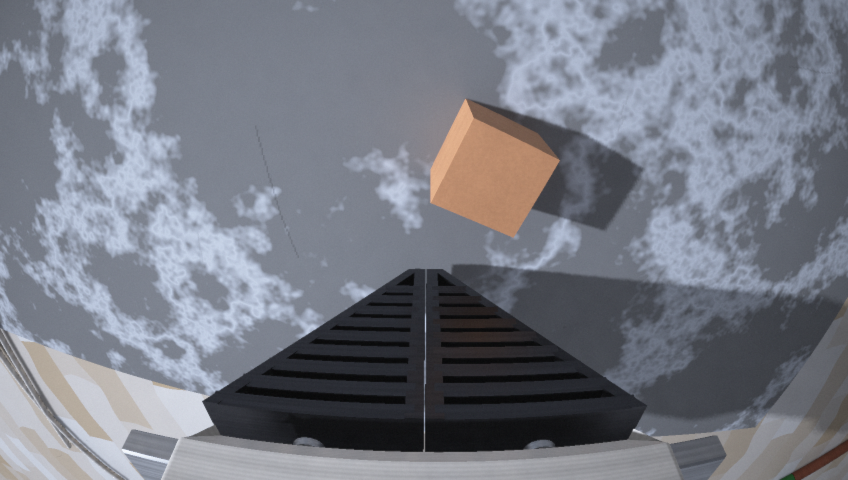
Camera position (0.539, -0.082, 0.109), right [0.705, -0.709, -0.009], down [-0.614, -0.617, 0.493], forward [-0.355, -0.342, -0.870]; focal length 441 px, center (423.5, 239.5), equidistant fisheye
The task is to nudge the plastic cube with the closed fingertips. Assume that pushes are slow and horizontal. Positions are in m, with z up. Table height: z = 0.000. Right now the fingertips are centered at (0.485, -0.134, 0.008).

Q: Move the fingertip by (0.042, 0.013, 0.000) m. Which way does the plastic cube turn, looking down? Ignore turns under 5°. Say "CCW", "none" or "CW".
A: CCW
